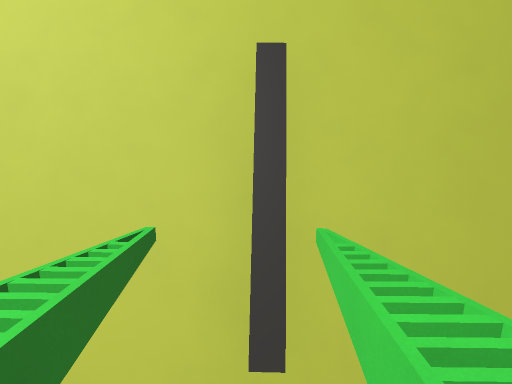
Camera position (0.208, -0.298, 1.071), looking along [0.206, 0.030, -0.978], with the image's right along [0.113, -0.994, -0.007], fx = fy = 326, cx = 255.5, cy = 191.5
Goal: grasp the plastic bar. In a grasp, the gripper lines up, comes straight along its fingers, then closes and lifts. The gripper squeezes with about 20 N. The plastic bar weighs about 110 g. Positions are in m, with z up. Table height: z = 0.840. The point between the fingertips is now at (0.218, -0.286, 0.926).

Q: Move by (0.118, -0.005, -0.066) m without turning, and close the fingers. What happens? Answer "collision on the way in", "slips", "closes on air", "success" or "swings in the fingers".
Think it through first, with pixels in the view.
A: Open fingertips: (219, 77) and (319, 78)
Their height above the table: 0.021 m
Way in: clear.
The fingers overlap it by 0.007 m from their tips.
Width at the pads: 0.021 m
Once gripped, the pads press on it head-on.
Weight: about 110 g
Center of mass: (268, 193)
The pads can hold that.
Answer: success

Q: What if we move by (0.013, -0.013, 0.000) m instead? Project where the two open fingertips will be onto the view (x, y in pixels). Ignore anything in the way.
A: (188, 207) and (346, 209)

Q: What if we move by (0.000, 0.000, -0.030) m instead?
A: (173, 238) and (306, 239)

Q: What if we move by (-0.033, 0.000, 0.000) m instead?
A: (142, 310) and (310, 312)

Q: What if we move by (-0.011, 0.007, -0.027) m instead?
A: (154, 257) and (291, 259)
